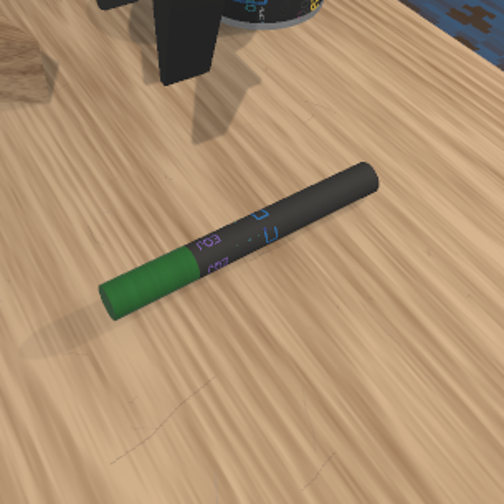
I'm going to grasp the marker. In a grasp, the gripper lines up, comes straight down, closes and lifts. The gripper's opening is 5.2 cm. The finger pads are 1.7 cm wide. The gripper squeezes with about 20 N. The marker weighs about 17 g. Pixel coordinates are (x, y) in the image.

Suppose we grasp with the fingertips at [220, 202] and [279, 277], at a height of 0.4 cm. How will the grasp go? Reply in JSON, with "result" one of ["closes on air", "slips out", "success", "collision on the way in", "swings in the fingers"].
{"result": "success"}
